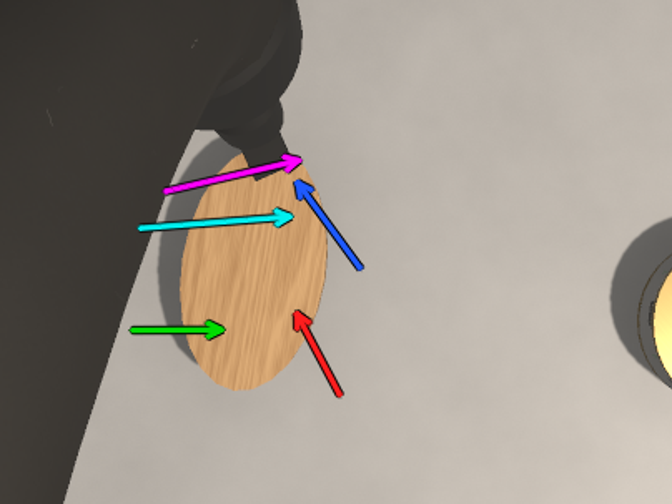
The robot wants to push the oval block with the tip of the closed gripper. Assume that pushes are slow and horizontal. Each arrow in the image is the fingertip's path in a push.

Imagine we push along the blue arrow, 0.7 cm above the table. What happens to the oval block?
It slides, and turns counterclockwise by about 15° (seen from above).
